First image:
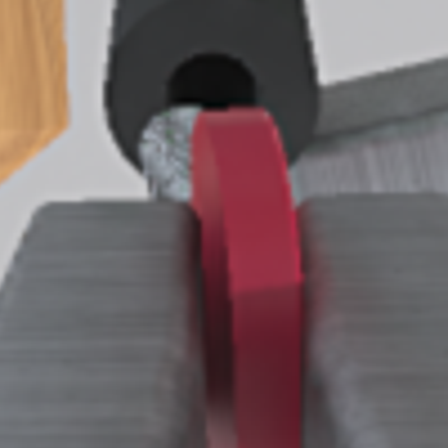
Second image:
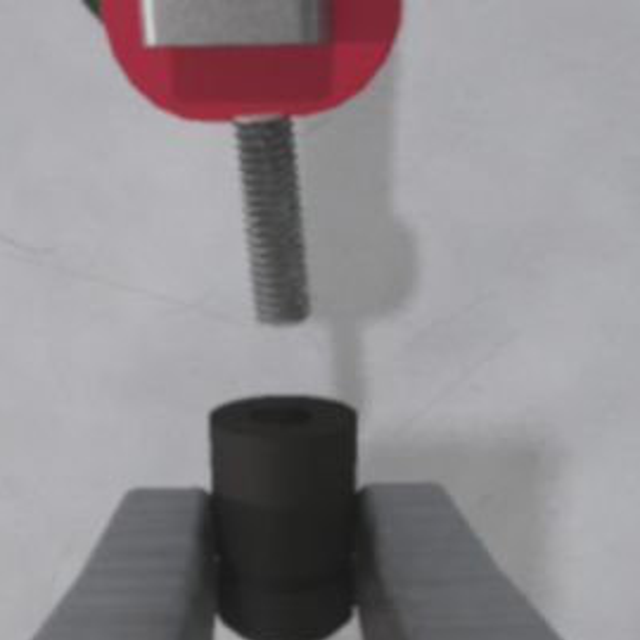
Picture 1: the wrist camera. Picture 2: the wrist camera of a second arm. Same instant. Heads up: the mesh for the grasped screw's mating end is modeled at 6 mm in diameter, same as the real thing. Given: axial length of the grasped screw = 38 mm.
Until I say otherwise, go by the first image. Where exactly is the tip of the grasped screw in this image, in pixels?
(183, 147)
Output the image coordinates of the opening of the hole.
(211, 98)
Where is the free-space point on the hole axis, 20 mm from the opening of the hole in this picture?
(214, 200)
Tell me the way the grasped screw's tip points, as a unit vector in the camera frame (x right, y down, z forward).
[-0.13, -0.48, 0.87]
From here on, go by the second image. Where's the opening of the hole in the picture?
(283, 414)
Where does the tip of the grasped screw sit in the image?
(283, 318)
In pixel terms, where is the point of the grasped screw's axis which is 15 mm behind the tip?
(267, 163)
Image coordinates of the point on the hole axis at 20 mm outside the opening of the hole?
(280, 210)
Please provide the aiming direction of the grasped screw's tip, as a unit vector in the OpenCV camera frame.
[0.10, 0.85, 0.51]
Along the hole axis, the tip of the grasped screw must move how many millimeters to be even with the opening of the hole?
9.4 mm
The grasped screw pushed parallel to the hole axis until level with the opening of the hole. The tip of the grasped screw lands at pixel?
(284, 409)
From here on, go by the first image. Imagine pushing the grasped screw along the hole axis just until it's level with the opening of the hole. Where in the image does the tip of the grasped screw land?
(184, 102)
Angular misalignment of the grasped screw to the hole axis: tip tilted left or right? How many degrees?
7.0° left
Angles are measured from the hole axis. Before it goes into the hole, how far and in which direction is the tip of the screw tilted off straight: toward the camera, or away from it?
3.7° toward the camera
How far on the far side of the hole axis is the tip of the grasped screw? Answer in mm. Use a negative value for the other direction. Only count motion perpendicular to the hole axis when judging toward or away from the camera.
0.3
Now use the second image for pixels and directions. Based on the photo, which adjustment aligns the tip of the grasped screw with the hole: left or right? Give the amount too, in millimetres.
0.1 mm left
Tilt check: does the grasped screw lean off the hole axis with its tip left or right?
Right
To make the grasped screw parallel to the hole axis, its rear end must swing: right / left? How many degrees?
5.1° right
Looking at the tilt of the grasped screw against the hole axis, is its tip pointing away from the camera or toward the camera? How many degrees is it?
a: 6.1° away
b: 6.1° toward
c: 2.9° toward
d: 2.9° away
a
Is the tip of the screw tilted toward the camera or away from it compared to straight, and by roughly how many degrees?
Away from the camera, 6.1°
